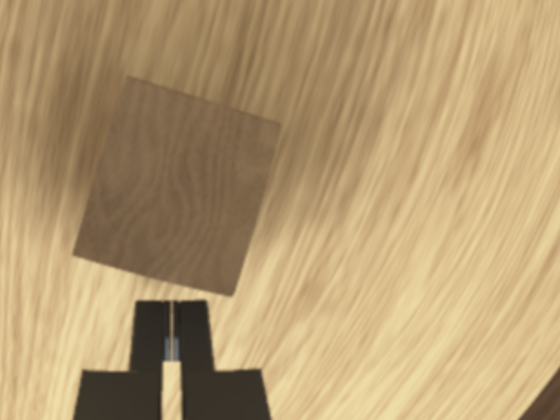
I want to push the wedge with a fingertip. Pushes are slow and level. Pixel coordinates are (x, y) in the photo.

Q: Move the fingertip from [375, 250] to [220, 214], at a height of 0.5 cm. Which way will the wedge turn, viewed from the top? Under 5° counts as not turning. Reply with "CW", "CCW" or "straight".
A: straight
